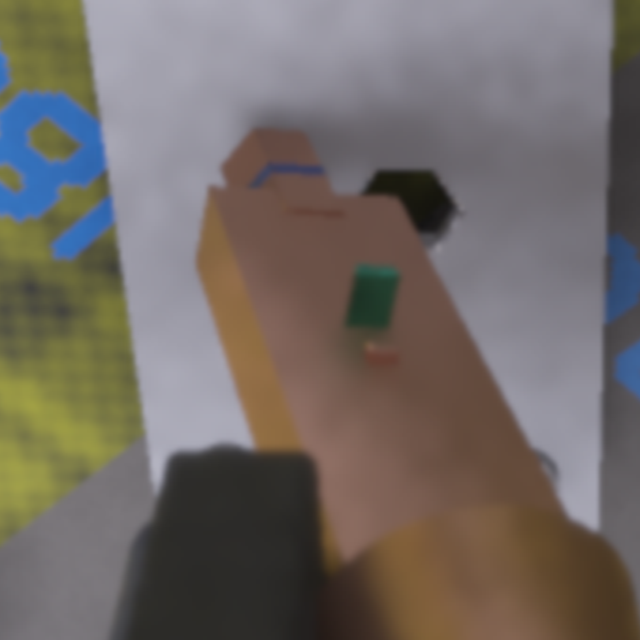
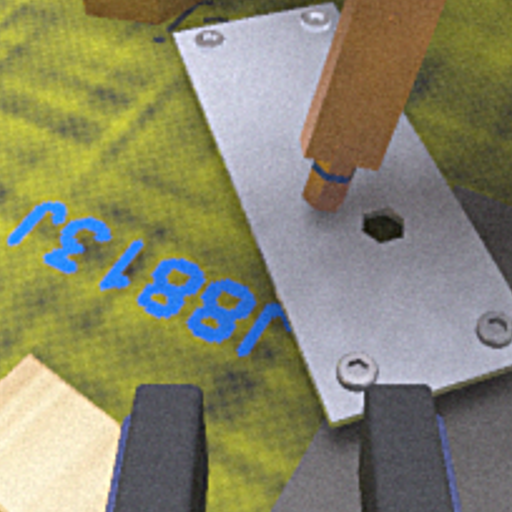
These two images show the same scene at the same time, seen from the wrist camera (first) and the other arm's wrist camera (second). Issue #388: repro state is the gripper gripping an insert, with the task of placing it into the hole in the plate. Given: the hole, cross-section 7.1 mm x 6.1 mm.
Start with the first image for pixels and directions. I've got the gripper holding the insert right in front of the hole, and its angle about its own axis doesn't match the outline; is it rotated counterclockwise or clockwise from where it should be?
It's rotated 14° clockwise from where it should be.
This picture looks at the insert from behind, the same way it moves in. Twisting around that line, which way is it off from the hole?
Clockwise.
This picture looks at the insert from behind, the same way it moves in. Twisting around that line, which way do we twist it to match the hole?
Counterclockwise.
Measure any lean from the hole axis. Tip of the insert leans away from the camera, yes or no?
Yes
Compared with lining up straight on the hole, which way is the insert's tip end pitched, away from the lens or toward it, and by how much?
Away from the lens, 11°
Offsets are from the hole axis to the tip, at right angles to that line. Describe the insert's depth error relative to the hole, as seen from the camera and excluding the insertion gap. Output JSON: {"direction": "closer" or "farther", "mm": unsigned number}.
{"direction": "closer", "mm": 3.5}
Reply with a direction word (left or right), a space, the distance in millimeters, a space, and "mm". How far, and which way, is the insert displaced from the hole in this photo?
left 8.8 mm
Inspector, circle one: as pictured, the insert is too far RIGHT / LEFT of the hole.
Left
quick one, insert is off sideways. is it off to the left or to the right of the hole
to the left
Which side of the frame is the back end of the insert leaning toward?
Right
